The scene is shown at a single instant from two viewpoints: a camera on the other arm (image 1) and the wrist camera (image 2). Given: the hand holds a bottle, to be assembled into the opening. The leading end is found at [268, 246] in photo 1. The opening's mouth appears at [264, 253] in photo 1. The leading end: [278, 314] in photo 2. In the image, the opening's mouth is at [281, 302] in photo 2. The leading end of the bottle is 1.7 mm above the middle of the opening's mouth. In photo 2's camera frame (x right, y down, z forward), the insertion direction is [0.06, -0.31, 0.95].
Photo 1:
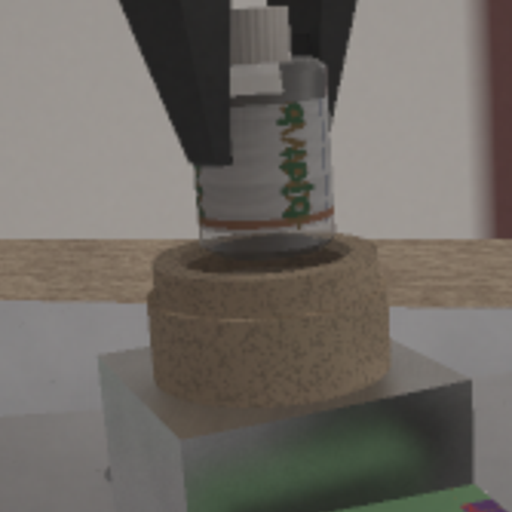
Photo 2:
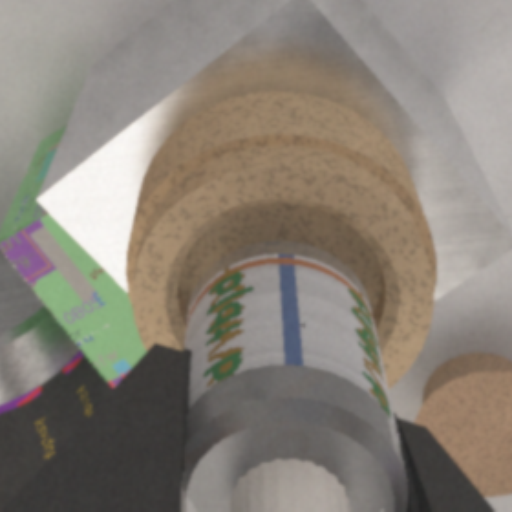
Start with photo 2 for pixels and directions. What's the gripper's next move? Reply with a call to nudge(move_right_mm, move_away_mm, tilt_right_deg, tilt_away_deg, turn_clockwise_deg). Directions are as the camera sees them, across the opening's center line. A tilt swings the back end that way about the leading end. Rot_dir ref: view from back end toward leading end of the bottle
nudge(0.6, -1.2, 0, 0, 0)
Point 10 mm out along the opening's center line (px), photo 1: [261, 210]
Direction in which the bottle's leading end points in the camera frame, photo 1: [0.05, 0.97, 0.22]
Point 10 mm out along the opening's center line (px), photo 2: [283, 338]
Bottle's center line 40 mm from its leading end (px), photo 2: [288, 497]
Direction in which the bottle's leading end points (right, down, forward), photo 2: [0.06, -0.31, 0.95]
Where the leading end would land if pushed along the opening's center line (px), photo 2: [278, 308]
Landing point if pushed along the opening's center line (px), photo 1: [268, 254]
